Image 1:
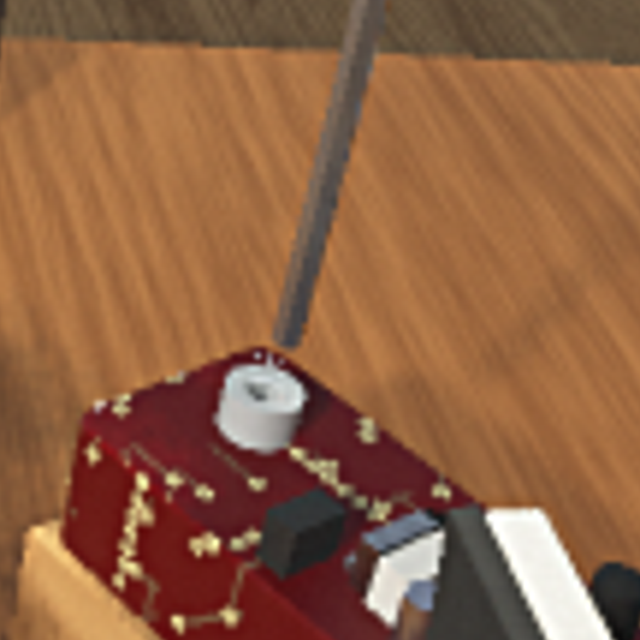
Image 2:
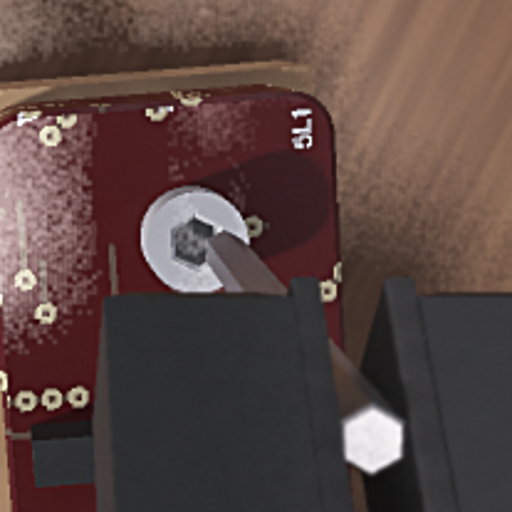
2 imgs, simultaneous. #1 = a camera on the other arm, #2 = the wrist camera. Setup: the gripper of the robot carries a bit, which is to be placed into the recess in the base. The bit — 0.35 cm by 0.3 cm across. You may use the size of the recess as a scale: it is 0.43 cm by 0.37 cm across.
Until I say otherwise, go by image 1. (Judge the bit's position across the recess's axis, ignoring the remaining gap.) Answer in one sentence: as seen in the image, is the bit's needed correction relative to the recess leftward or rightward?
Its needed correction is leftward.
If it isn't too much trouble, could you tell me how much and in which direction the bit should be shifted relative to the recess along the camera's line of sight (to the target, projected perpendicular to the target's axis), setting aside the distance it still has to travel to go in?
1.2 mm toward the camera
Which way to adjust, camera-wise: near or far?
Near.
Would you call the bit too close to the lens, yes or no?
No
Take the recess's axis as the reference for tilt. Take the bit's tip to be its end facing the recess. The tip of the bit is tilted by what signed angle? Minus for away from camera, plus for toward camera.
-1.6°
